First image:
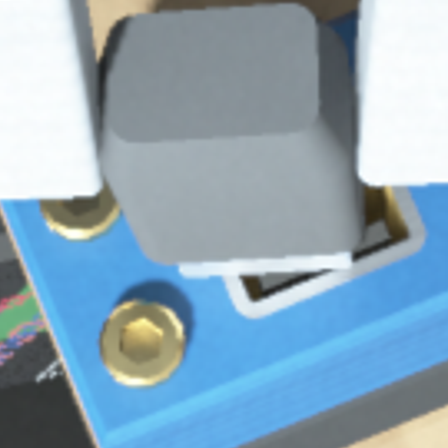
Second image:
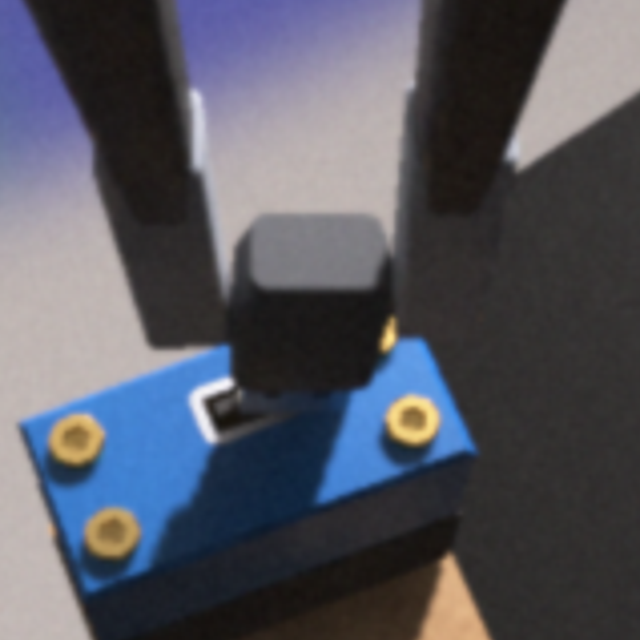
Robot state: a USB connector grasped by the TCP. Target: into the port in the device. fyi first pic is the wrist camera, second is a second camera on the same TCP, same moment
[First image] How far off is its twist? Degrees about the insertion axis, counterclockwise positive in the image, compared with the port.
-20
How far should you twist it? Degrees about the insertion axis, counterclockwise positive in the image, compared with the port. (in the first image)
+20
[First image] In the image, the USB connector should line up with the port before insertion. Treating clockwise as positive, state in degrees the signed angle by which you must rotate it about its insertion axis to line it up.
-20°
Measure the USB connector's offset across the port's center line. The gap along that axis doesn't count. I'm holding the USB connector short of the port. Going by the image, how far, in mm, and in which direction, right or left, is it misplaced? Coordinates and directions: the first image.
4 mm, left
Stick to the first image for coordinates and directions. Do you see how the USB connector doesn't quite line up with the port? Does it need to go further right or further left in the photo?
It needs to go further right.
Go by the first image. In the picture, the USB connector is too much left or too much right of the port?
Too much left
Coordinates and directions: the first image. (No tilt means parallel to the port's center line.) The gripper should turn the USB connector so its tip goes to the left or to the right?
So the tip goes to the left.
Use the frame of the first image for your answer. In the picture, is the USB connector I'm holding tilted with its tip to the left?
No
